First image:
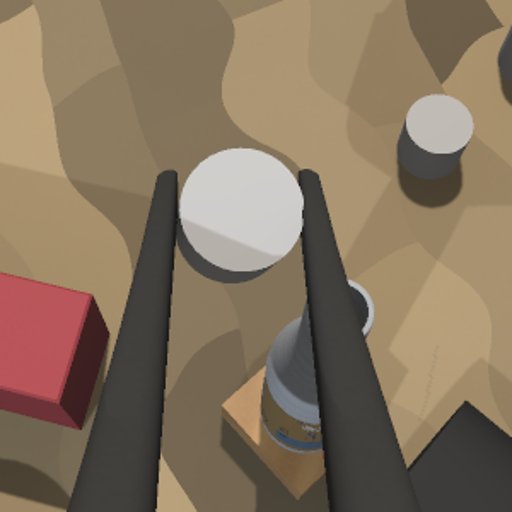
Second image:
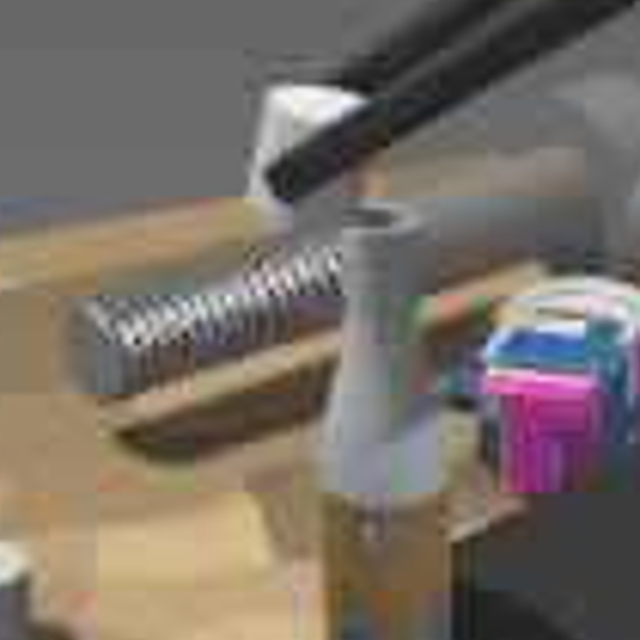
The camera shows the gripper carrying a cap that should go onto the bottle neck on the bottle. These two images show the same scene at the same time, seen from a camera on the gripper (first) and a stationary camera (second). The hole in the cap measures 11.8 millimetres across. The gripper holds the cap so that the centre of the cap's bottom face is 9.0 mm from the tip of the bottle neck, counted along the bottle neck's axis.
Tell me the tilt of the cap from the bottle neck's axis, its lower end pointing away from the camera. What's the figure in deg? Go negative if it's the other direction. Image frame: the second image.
-5

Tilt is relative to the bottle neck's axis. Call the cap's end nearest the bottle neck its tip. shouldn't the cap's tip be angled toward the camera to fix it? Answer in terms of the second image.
no

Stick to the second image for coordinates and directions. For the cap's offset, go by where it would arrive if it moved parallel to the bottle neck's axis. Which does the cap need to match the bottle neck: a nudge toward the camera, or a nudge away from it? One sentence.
It needs a nudge away from the camera.

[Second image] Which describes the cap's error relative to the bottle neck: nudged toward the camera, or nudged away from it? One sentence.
It's nudged toward the camera.
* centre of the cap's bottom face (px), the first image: (230, 227)
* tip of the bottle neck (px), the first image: (339, 310)
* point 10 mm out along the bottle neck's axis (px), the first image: (347, 290)
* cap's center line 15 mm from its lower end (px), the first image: (242, 209)
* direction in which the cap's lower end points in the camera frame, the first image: [-0.05, 0.16, 0.99]
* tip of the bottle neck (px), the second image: (379, 219)
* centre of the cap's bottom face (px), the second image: (303, 209)
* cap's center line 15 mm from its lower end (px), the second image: (323, 107)
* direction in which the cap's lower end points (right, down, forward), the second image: [-0.13, 0.88, 0.45]
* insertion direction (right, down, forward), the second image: [0.09, 0.86, 0.50]
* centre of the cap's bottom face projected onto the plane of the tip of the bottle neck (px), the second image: (305, 268)
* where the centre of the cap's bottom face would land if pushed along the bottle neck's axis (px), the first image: (230, 248)

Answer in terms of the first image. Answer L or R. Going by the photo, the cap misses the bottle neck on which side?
L

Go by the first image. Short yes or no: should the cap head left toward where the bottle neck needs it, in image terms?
No
